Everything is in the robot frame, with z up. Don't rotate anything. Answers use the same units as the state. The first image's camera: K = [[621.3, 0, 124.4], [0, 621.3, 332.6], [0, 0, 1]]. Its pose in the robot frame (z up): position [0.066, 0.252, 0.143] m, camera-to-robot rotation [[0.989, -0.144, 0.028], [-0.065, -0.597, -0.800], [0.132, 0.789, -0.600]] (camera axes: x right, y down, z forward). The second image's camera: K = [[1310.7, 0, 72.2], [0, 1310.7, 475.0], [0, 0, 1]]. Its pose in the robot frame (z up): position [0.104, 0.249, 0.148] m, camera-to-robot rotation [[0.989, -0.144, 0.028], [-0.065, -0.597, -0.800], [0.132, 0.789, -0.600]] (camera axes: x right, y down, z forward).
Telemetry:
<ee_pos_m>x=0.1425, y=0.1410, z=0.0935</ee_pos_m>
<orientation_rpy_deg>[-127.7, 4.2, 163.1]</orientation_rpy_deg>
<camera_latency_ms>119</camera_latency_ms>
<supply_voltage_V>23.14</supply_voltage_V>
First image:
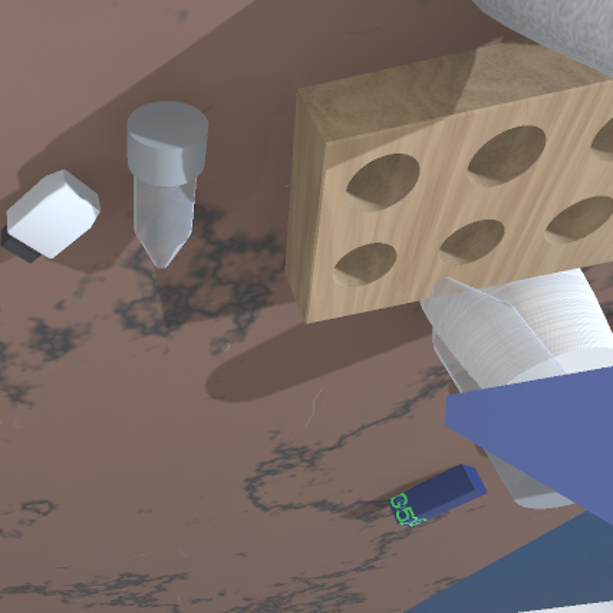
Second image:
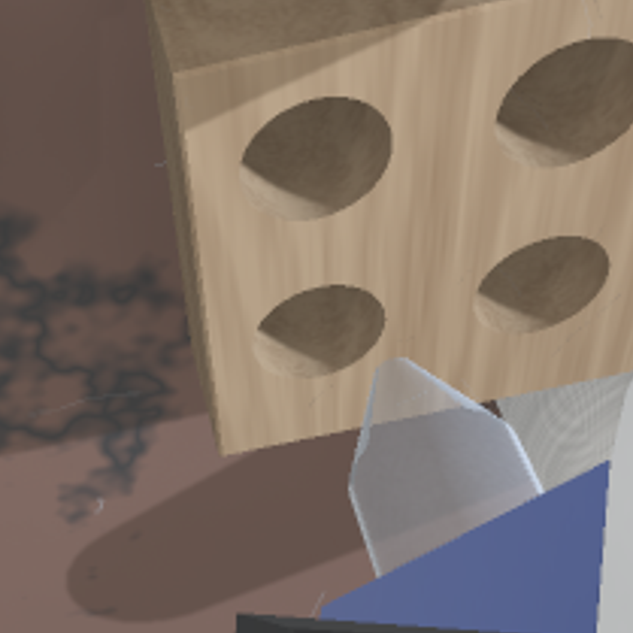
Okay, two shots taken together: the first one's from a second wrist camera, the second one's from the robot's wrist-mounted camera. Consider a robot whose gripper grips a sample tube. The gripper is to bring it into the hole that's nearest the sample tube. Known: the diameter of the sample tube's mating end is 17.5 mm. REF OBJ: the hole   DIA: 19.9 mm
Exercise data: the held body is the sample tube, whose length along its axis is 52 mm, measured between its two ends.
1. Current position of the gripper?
x=0.1425, y=0.1410, z=0.0935
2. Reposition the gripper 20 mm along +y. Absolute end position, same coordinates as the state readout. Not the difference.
x=0.1425, y=0.1610, z=0.0935
